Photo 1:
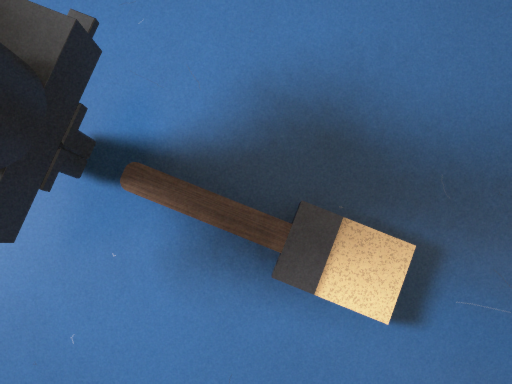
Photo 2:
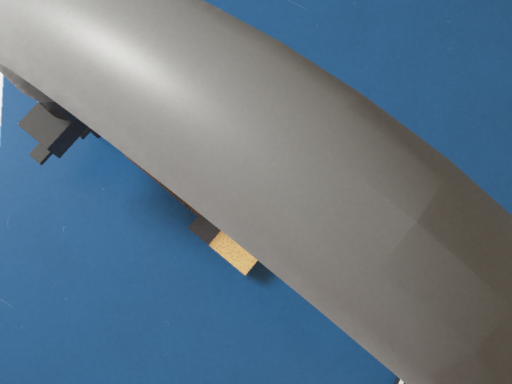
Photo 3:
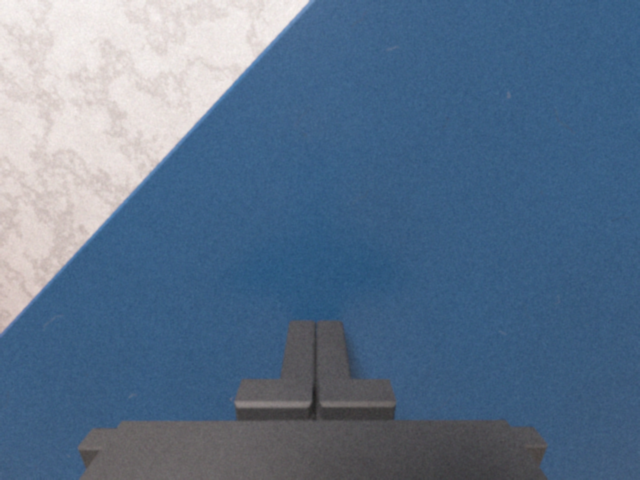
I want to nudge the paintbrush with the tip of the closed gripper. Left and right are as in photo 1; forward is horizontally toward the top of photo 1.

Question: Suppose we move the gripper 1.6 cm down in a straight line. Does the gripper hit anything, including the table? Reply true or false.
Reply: true
